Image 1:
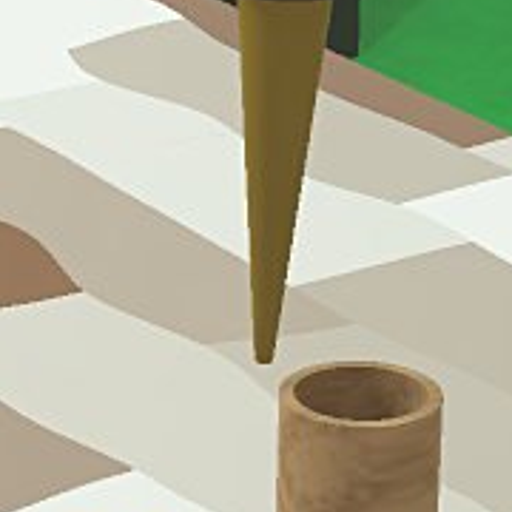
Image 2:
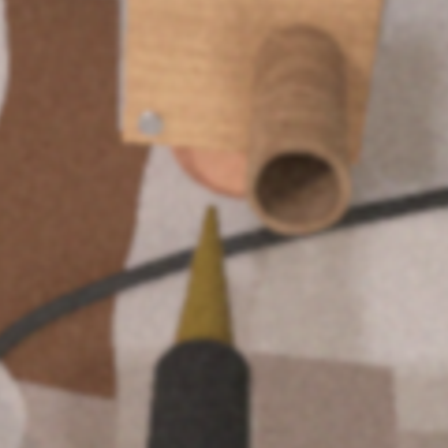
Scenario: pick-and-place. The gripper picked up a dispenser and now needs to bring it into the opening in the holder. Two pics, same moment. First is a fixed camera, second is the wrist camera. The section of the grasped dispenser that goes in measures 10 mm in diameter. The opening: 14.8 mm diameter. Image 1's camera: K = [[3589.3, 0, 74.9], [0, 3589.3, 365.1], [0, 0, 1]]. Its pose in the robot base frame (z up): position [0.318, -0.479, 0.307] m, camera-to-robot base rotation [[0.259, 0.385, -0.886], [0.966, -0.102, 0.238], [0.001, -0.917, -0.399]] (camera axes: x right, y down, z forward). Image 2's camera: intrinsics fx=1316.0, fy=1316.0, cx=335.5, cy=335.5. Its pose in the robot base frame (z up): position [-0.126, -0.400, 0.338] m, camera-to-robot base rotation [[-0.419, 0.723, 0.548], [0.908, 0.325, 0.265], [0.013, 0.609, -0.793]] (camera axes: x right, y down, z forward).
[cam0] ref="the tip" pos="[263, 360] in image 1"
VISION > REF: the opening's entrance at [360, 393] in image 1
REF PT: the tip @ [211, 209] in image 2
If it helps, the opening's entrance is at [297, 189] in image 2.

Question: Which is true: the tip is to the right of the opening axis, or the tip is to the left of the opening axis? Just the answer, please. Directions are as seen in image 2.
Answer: Left
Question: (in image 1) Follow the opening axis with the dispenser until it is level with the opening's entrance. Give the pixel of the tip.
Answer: [262, 424]
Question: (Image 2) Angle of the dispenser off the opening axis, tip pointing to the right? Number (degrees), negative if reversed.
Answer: -1.9
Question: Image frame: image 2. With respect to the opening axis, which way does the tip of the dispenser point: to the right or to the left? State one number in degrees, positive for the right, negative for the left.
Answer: -1.9
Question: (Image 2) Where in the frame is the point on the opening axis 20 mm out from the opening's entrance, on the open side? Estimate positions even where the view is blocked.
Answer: [296, 255]
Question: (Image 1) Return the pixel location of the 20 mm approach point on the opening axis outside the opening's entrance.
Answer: [367, 222]
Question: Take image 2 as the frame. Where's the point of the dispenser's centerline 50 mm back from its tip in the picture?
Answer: [200, 412]
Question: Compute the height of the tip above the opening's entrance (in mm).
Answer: 7.5 mm
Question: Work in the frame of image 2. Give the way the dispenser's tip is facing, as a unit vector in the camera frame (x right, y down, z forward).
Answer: [-0.05, -0.62, 0.79]
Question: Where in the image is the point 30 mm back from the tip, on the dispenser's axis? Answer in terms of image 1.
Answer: [279, 92]
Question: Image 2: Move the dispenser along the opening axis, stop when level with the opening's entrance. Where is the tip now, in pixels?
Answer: [214, 185]
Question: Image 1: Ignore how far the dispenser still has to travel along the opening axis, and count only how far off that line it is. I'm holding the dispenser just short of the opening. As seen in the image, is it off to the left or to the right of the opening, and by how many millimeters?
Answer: To the left, 10.6 mm
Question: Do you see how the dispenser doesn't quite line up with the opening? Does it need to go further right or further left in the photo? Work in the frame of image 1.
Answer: It needs to go further right.
